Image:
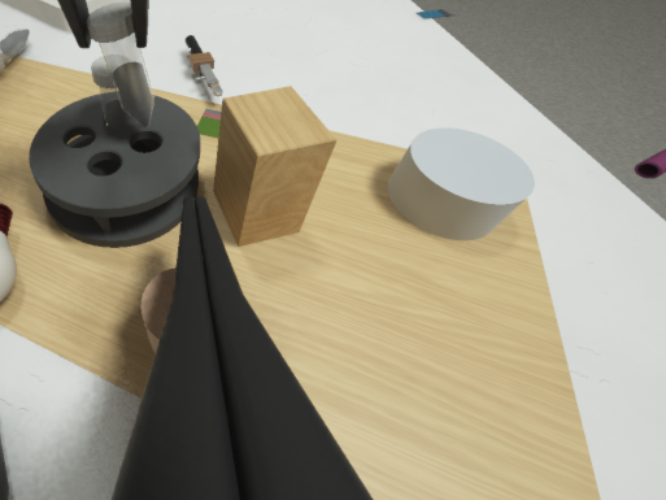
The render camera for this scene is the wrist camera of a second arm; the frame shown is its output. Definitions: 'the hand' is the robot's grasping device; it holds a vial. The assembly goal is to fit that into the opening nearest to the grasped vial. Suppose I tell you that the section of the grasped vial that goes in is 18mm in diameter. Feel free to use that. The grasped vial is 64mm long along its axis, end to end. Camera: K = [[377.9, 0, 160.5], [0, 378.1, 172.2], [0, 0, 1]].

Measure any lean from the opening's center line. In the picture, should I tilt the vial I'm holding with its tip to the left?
Yes
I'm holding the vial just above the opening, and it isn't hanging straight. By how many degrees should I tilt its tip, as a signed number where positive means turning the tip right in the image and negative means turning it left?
-10.4°
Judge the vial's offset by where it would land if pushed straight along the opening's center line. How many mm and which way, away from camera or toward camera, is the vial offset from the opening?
2 mm away from the camera.
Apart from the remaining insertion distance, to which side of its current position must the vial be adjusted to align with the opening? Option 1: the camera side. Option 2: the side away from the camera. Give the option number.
1
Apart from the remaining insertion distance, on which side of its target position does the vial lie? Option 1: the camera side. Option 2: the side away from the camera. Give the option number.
2
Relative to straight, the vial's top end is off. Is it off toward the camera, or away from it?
away
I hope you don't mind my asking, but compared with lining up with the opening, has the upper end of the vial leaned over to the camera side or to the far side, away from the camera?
Far side
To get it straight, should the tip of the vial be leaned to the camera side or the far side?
Lean it 2.1° to the far side.
